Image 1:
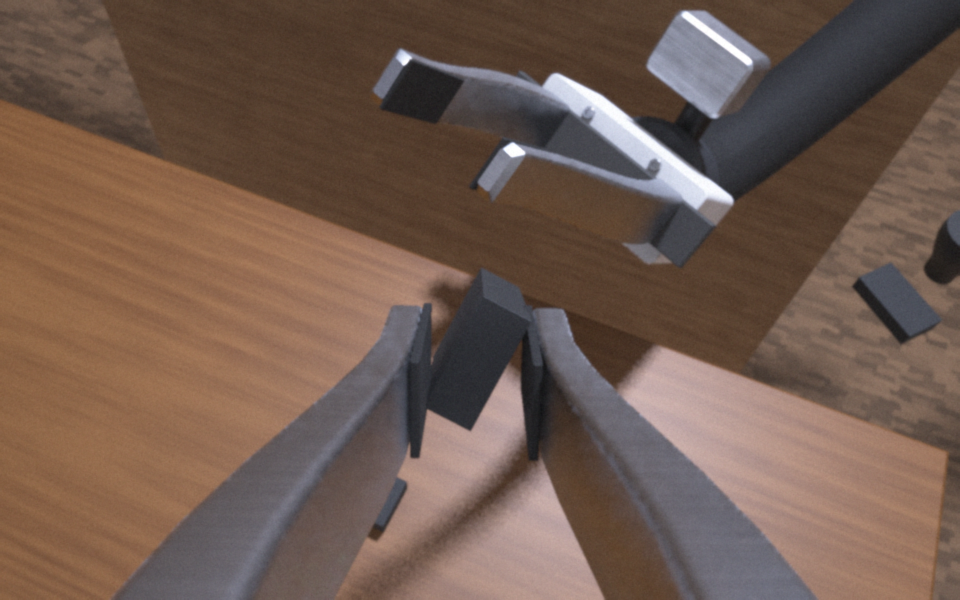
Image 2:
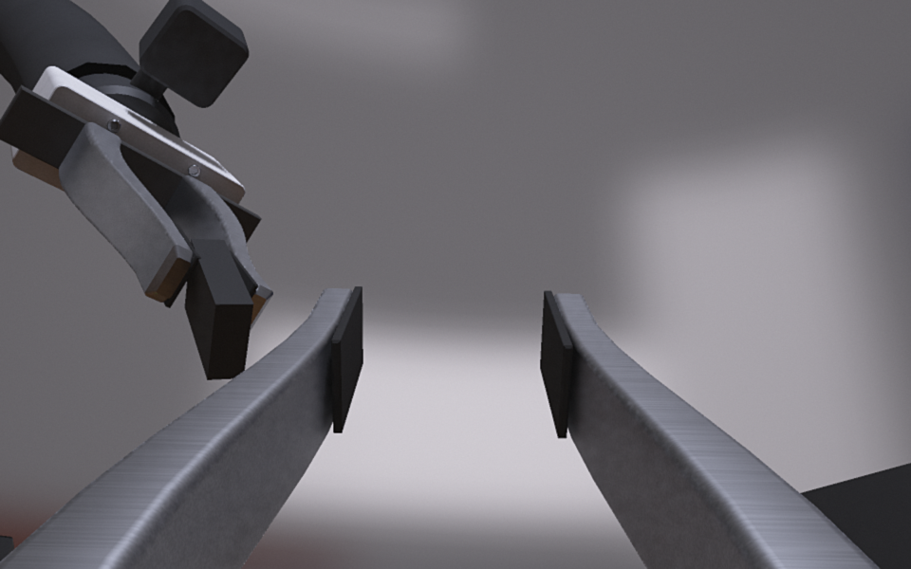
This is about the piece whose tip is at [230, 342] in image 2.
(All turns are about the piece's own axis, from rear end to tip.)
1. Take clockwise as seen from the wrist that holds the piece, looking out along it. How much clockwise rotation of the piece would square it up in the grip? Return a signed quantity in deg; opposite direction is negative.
-26.8
